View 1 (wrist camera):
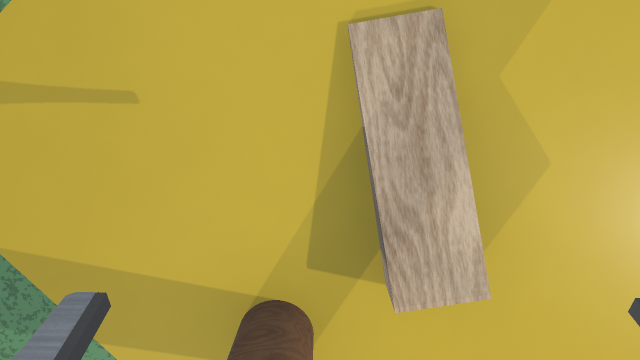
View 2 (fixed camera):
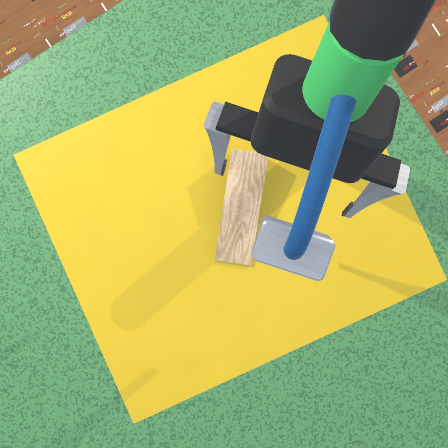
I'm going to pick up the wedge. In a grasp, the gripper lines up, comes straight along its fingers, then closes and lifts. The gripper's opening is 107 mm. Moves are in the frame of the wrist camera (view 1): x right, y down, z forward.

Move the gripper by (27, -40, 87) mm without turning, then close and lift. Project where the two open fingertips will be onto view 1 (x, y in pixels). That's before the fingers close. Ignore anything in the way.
(281, 141) and (541, 143)

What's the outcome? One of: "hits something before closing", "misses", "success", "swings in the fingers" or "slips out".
success

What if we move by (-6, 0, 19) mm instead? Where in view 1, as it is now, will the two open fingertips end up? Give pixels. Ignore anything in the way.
(122, 277) and (549, 281)

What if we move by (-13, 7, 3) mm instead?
(54, 324) and (555, 330)

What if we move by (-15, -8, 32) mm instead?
(113, 238) and (495, 242)
